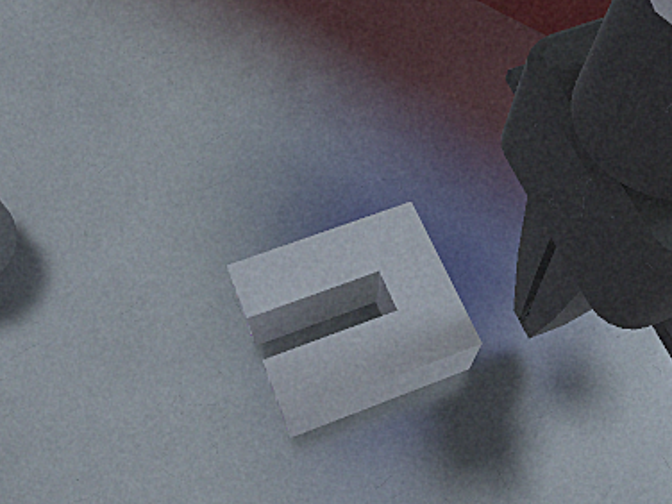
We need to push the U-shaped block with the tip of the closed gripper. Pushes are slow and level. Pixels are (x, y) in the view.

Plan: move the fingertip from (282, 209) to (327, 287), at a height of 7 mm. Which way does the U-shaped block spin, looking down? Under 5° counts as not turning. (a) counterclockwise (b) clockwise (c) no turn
c
